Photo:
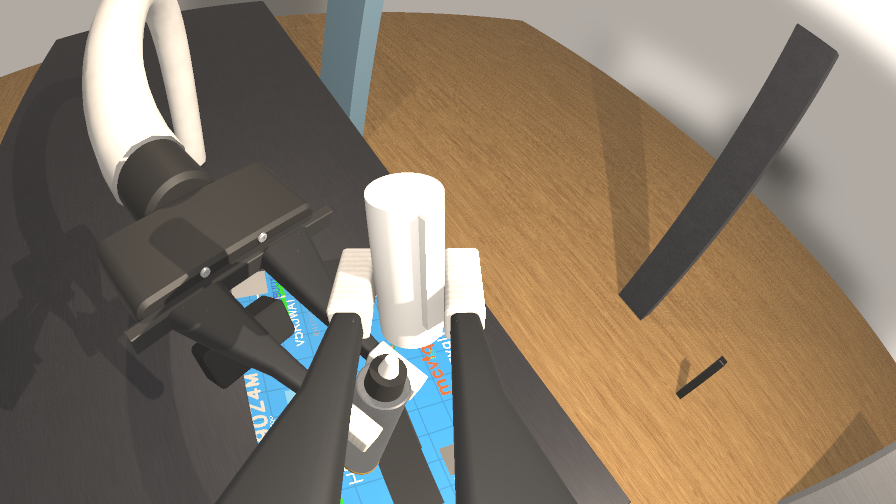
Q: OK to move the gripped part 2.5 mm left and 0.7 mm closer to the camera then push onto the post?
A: No. Swing the gripped part's rear end 16 degrees right and 2 degrees closer to the camera, pivoting on its leading end. Then make that move, and push it straight on.
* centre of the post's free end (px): [391, 359]
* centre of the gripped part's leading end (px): [412, 325]
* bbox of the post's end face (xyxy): [385, 354, 398, 365]
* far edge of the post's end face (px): [393, 354]
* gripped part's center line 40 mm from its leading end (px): [405, 217]
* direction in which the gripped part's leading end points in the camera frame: [-0.01, 0.79, 0.61]
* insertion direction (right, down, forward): [-0.27, 0.70, 0.66]
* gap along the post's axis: 21.8 mm
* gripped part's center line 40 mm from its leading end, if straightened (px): [446, 230]
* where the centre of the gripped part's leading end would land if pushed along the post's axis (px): [399, 360]
